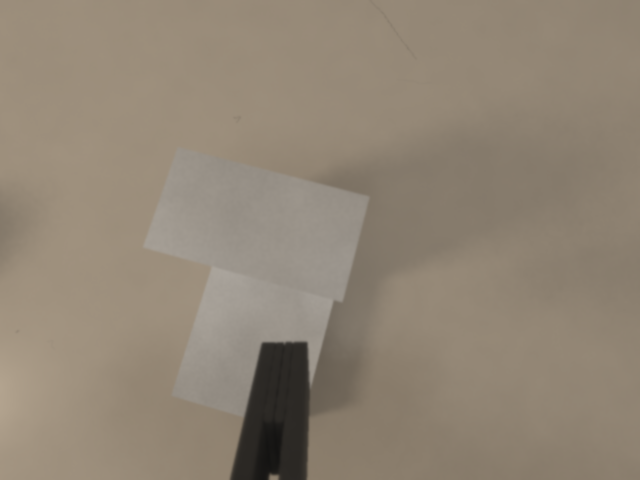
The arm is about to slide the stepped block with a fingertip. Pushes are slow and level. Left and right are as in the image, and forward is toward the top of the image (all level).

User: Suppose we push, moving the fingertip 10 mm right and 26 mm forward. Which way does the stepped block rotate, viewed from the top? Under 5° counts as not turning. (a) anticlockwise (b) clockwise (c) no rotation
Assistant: a

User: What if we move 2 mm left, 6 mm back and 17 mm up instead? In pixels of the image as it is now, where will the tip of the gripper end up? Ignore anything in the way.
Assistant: (266, 414)

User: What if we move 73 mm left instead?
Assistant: (14, 365)

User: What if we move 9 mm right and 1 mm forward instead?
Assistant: (320, 361)
